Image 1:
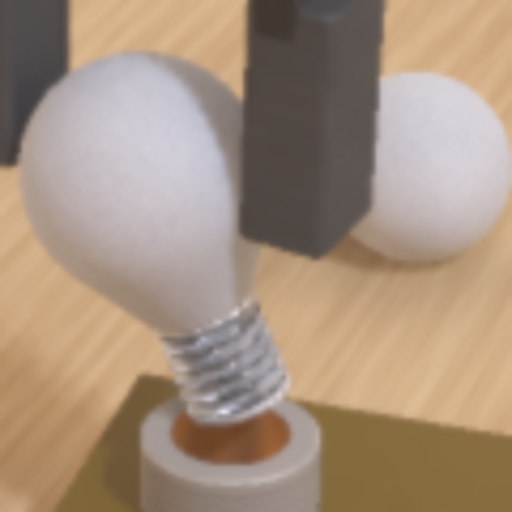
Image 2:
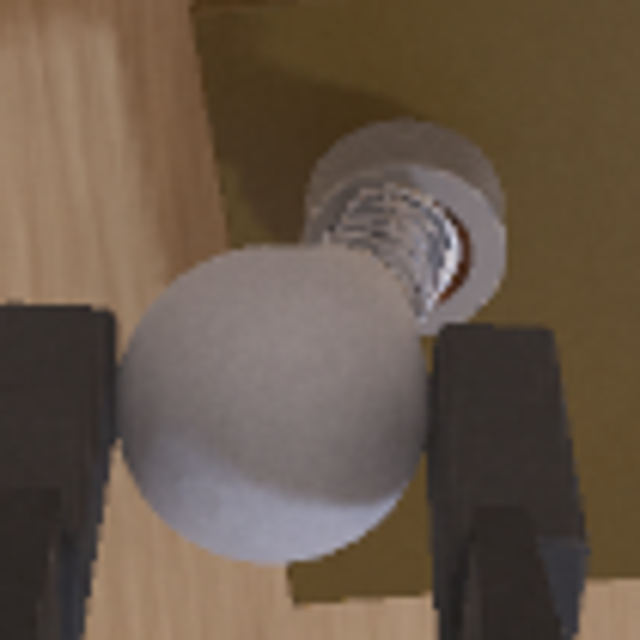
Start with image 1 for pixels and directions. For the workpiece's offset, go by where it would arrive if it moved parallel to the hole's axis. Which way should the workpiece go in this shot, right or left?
It should go left.
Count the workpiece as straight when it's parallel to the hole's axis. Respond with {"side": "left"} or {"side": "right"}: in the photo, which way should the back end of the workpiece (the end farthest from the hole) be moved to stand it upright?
{"side": "right"}
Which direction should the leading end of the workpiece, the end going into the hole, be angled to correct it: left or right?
left
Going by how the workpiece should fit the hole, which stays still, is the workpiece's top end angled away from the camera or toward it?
The top end is angled 8 degrees away from the camera.
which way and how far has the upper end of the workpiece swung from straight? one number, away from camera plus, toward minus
+8°
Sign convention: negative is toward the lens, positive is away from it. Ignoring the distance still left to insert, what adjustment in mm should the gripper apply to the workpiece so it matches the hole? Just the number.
-3
